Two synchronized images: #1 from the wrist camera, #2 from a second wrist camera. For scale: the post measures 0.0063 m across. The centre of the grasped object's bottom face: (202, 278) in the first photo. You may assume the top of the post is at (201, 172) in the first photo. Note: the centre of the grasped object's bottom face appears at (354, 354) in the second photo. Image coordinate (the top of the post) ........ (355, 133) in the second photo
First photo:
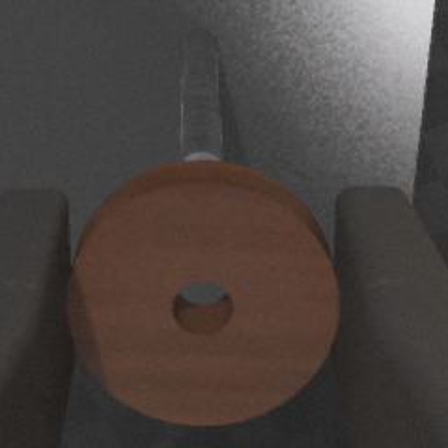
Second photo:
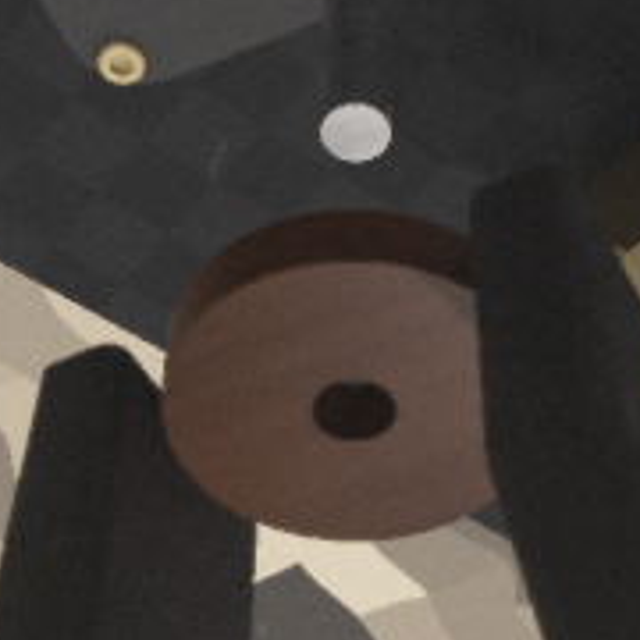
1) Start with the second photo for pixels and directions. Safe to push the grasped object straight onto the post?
Yes. It's lined up and straight, so slide it straight on.
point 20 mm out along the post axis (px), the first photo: (202, 240)
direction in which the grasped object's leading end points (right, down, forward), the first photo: [0.02, -0.27, 0.96]
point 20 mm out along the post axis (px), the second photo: (354, 277)
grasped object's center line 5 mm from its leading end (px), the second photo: (354, 397)
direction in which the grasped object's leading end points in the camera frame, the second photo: [0.00, -0.70, 0.72]
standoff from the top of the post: 29.5 mm
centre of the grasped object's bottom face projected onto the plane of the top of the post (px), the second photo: (356, 134)
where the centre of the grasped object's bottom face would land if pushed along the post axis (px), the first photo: (201, 171)
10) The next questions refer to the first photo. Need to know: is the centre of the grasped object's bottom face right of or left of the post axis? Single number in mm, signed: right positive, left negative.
0.0
